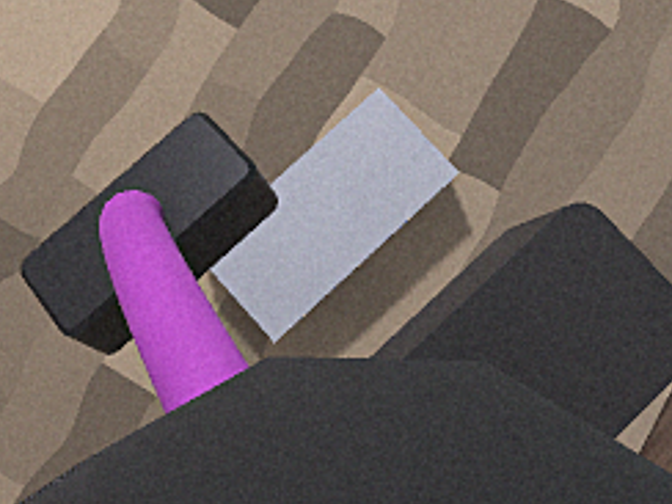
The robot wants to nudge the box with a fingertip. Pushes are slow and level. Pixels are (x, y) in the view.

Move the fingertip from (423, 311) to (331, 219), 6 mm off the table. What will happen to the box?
It slides along with almost no turn.
